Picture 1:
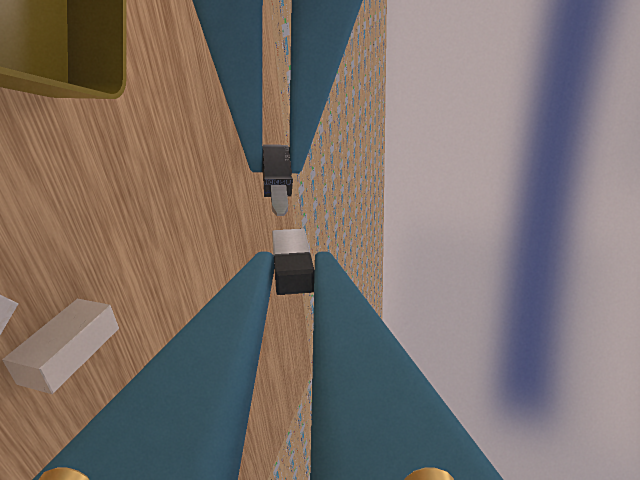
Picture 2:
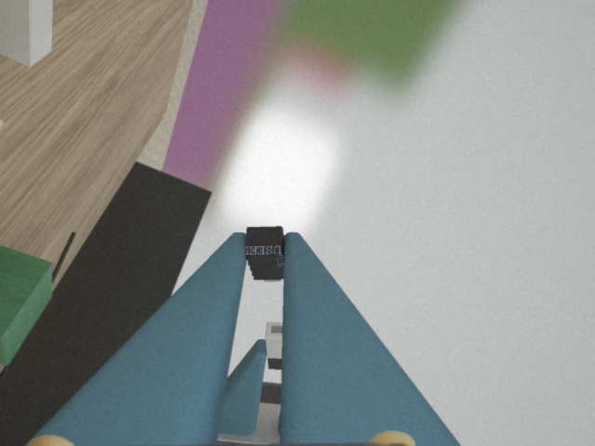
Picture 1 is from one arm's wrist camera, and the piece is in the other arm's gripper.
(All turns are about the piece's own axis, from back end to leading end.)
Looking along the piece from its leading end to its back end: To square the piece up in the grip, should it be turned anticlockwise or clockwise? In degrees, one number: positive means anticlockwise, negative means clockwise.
1
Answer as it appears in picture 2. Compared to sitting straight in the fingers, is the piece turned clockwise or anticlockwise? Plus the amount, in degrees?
1 degree anticlockwise
